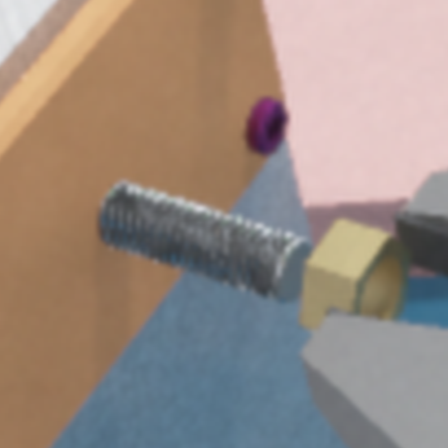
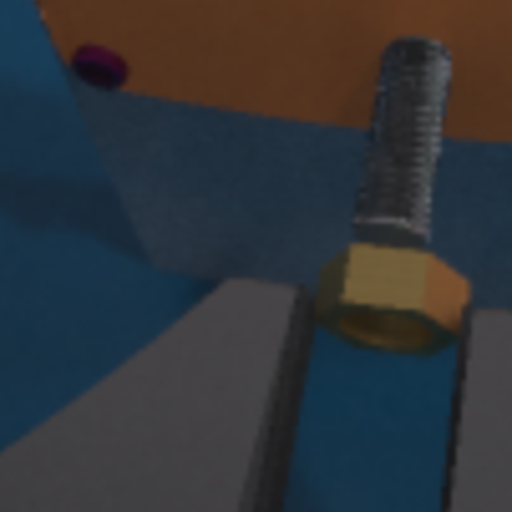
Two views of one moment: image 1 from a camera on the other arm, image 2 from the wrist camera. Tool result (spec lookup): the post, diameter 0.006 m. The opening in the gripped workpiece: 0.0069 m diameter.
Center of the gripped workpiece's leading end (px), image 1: (329, 278)
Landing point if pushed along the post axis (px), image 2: (399, 242)
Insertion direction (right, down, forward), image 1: [-0.91, -0.30, 0.30]
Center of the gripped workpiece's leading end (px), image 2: (395, 272)
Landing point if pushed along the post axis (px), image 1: (301, 269)
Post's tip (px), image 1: (296, 272)
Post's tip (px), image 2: (388, 238)
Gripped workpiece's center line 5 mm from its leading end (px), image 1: (380, 295)
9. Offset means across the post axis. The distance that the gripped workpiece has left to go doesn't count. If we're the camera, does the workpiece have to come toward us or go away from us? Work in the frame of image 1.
toward us
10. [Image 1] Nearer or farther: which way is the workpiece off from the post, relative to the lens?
Farther
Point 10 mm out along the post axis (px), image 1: (398, 305)
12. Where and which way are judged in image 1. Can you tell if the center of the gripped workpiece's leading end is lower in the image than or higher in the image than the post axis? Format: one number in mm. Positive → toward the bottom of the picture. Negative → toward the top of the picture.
0
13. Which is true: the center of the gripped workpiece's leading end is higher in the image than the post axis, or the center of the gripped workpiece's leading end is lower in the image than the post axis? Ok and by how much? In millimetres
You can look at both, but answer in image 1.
0 mm
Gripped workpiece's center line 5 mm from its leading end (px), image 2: (386, 329)
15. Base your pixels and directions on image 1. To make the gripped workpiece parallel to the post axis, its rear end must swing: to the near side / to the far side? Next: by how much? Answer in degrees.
0°
